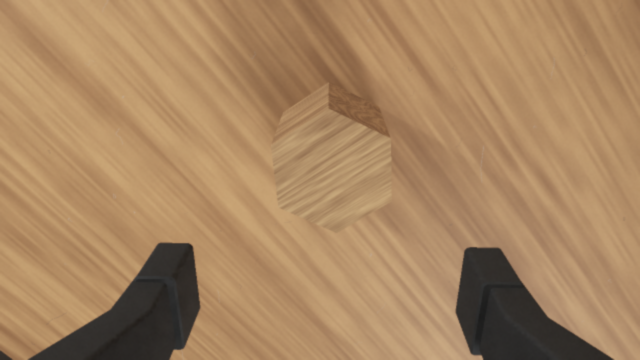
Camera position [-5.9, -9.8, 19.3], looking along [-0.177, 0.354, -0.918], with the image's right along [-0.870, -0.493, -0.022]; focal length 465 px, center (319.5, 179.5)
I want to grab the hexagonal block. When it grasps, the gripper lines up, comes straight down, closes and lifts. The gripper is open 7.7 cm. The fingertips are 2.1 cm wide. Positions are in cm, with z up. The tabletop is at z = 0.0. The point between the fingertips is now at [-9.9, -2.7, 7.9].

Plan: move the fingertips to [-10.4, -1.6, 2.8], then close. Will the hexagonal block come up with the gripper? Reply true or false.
false

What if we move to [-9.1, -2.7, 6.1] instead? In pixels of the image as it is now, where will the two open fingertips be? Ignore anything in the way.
[189, 233] and [424, 237]

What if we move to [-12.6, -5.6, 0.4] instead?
[327, 152] and [507, 154]

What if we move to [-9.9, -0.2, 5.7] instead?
[185, 291] and [401, 294]
